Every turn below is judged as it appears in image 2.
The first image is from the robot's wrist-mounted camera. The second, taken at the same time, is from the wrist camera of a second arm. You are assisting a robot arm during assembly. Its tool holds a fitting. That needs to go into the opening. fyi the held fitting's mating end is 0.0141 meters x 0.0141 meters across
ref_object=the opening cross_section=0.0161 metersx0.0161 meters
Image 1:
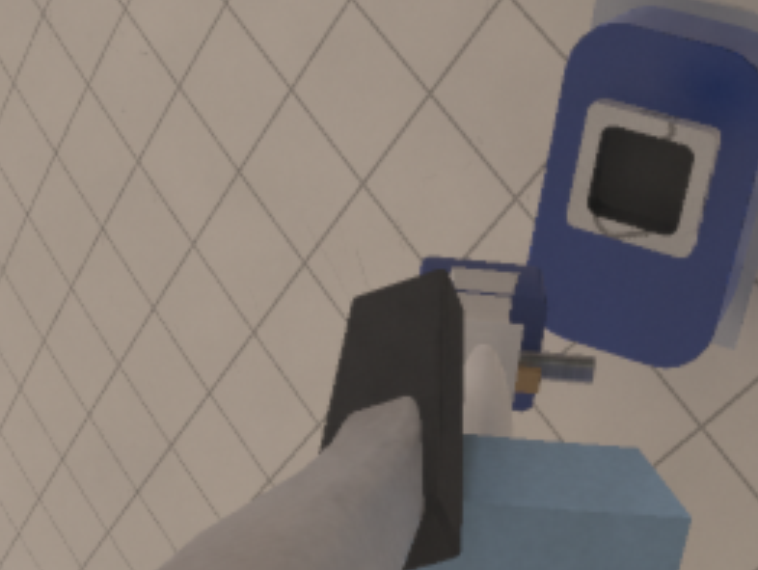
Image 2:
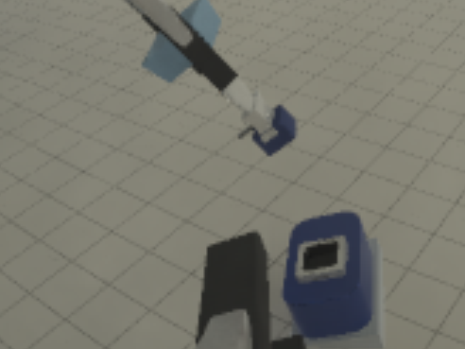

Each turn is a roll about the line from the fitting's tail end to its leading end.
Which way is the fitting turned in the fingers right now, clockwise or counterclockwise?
clockwise
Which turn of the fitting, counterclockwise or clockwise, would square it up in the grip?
counterclockwise
